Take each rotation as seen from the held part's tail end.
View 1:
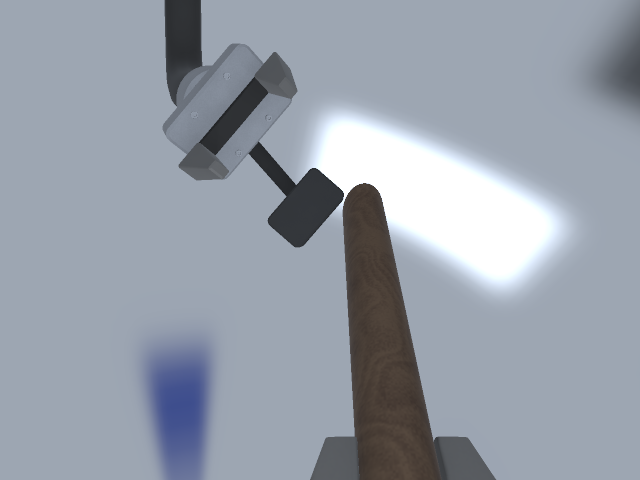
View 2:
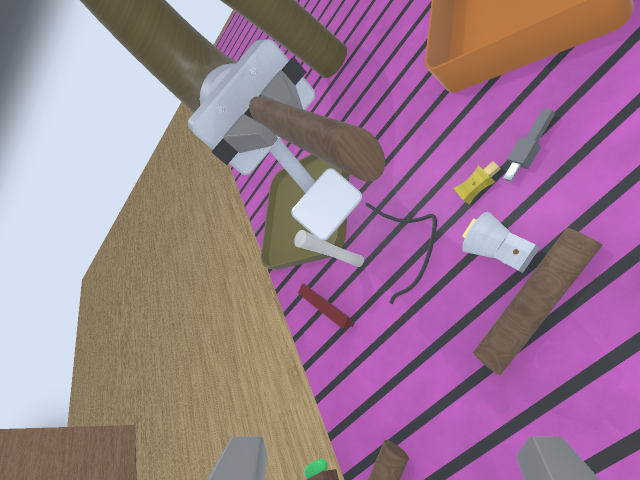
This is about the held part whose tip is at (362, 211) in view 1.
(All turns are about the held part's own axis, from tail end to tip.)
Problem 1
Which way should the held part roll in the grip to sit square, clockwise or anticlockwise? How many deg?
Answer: 0.0°
